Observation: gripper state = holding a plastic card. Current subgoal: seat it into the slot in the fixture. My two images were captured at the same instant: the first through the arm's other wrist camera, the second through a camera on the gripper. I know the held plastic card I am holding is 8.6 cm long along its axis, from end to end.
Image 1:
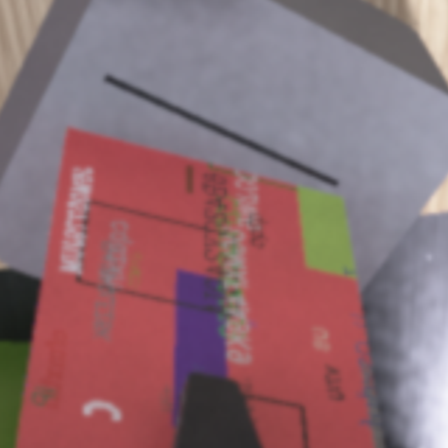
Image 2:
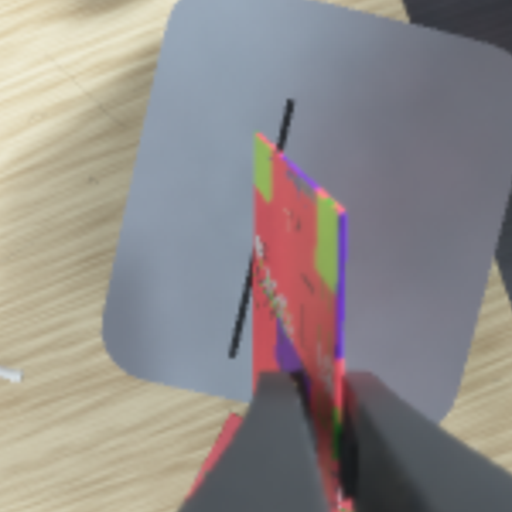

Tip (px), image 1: (209, 164)
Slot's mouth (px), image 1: (227, 133)
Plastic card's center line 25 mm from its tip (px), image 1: (210, 245)
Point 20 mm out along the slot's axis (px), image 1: (241, 185)
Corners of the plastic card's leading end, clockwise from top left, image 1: (74, 127), (336, 194), (334, 198), (73, 131)
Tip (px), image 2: (255, 274)
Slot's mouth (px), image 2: (261, 230)
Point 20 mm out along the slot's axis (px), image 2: (264, 241)
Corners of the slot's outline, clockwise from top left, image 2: (286, 102), (294, 104), (236, 355), (228, 354)
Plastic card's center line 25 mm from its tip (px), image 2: (271, 308)
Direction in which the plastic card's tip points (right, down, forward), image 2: [-0.09, -0.26, 0.96]
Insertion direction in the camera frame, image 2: [-0.01, -0.17, 0.98]
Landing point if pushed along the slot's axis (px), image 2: (253, 261)
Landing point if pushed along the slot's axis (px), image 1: (199, 120)
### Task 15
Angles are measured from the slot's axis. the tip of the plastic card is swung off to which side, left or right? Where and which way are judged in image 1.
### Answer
right
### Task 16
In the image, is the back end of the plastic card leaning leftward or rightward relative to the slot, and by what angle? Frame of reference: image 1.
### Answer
Leftward, 6°
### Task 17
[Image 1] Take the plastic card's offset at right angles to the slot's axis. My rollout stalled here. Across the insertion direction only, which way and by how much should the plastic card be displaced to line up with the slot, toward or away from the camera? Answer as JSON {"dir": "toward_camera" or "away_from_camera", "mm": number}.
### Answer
{"dir": "away_from_camera", "mm": 4}
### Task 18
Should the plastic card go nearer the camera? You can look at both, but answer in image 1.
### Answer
No
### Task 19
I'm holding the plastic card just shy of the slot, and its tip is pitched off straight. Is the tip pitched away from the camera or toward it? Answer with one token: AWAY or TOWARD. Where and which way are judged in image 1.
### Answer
TOWARD
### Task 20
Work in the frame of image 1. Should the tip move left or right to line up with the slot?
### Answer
Right
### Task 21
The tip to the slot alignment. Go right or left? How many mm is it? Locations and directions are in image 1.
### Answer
5 mm right
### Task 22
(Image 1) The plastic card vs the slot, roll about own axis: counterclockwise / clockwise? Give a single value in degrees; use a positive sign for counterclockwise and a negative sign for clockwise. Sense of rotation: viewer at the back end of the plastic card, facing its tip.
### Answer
13
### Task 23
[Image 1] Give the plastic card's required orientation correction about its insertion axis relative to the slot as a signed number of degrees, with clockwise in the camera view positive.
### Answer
13°
